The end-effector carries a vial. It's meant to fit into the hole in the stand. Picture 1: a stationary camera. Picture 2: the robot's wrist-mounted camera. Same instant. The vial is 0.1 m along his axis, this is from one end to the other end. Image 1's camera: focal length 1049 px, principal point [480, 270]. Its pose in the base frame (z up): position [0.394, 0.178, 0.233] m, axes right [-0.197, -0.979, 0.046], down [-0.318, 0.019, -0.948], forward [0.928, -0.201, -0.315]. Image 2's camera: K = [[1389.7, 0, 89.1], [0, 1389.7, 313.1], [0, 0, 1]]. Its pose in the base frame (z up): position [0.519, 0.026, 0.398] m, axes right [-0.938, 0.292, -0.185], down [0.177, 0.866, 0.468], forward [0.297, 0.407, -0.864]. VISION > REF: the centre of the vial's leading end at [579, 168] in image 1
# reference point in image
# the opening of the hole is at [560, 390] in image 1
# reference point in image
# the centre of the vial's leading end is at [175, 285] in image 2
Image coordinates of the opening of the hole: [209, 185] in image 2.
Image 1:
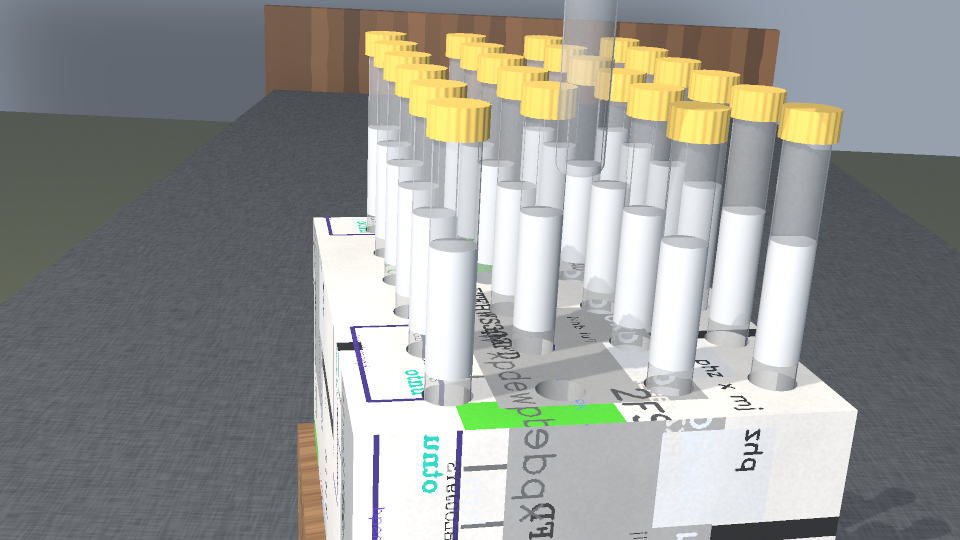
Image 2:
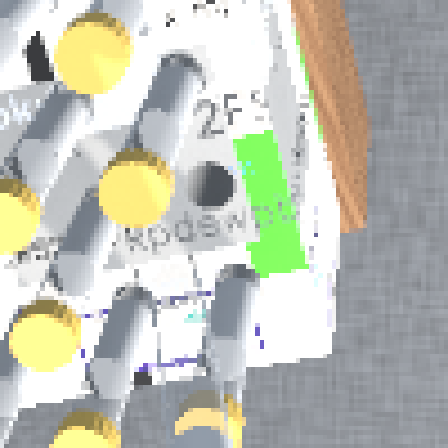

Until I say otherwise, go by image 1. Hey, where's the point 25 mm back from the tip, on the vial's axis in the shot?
[589, 33]

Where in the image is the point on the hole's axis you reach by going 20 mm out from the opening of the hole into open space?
[568, 293]

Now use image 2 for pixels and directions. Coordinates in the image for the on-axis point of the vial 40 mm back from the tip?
[195, 415]

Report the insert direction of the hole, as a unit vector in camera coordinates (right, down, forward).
[0.19, -0.47, 0.86]

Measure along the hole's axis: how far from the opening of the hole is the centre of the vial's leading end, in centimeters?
4.4 cm

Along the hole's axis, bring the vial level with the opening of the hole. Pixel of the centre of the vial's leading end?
[204, 183]

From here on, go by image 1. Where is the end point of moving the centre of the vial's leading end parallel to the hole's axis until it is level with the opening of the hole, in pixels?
[562, 388]

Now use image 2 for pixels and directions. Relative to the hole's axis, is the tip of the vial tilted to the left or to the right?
Left

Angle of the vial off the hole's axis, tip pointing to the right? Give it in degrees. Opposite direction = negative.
-11.5
